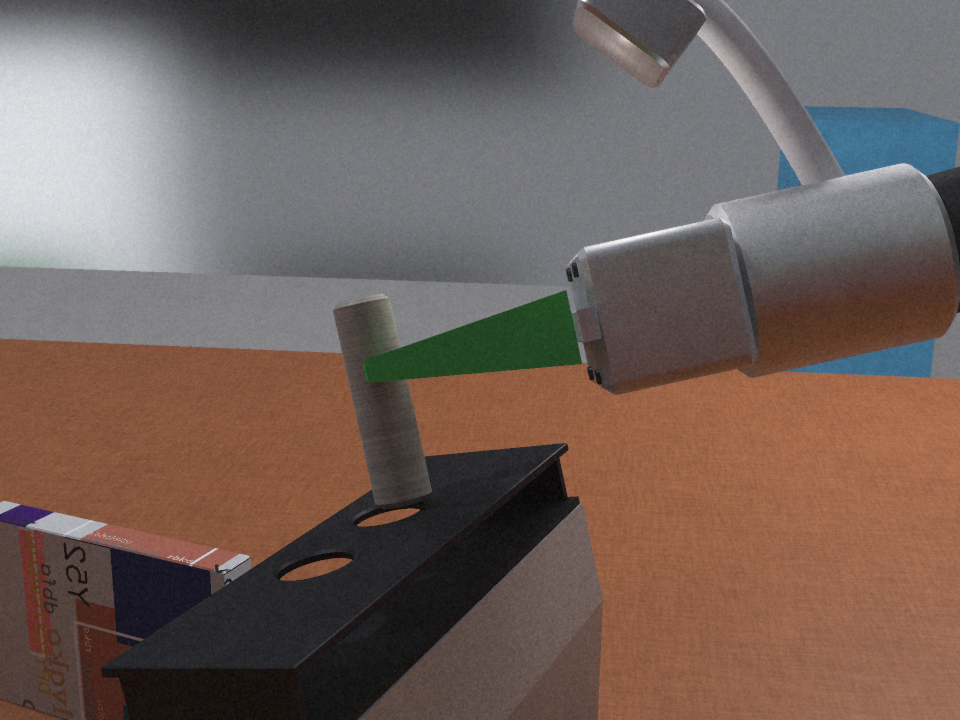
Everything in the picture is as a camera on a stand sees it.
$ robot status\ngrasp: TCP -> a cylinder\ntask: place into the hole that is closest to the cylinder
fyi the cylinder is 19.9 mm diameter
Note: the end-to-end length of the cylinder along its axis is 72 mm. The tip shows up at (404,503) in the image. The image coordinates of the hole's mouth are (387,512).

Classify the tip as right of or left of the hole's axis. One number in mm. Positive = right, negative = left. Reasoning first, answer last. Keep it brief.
Tip at (404,503), hole at (387,512)
Gap along the axis ≈ 1.2 mm
Pushed straight in, it lands at (405,506)
Its miss has a component of 19.3 px right
Scale that way ≈ 2.93 px/mm
Offset = 19.3 / 2.93 = 6.6 mm
Answer: 6.6
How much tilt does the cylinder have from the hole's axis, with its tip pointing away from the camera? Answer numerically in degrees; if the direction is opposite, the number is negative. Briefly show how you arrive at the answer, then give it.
If it were straight, the cylinder would be seen about 75° from end-on
It's seen about 83° from end-on
Its tail end leans 83 - 75 = 8° away from the camera, so its tip points towards the camera
Answer: -8
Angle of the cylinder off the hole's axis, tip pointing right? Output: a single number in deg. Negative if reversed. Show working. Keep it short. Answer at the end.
Tip at (404,503)
50 mm back along its center line: (373,360)
If it were straight, that would be at (372,362)
The difference has a component of 2.2 px right
At about 2.96 px/mm, that's 2.2 / 2.96 = 0.7 mm
Its tail end leans asin(0.7 / 50) = 1° that way, so its tip points left
Answer: -1
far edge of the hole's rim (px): (385,503)
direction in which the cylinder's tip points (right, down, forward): [0.21, 0.98, 0.02]
